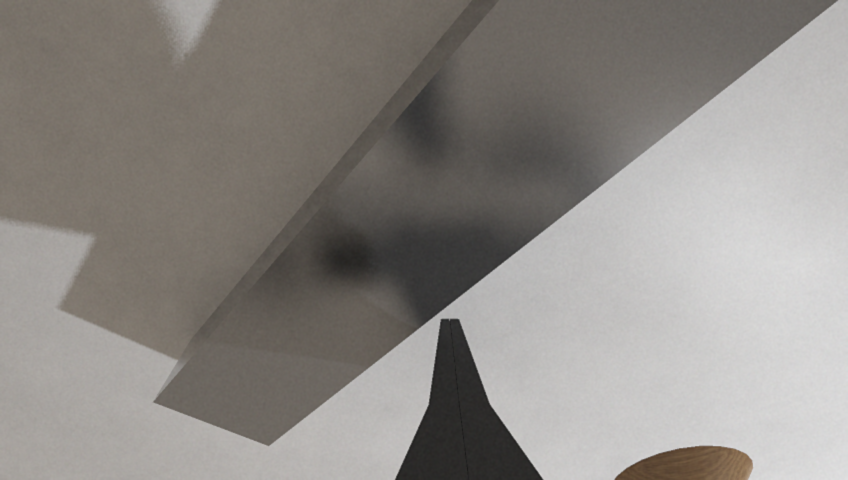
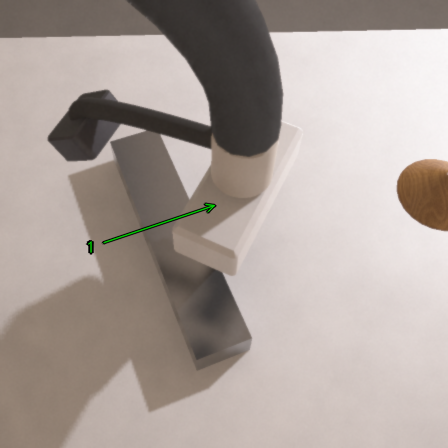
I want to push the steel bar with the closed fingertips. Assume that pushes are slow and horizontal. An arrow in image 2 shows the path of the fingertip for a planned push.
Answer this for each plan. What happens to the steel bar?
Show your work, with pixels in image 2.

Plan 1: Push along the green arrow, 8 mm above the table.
Center of mass: [175, 239]
Path: [103, 242] to [214, 205]
Looking along the push, its line passes 22 mm left of the center of mass.
Pushing on the left turns it clockwise.
Answer: It slides, and turns clockwise by about 40° (seen from above).
